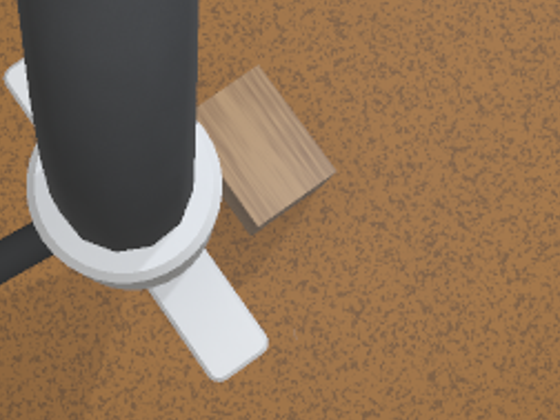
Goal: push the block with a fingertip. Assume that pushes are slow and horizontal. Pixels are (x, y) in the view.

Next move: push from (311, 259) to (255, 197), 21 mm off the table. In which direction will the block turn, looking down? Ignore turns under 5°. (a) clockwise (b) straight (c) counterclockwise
a
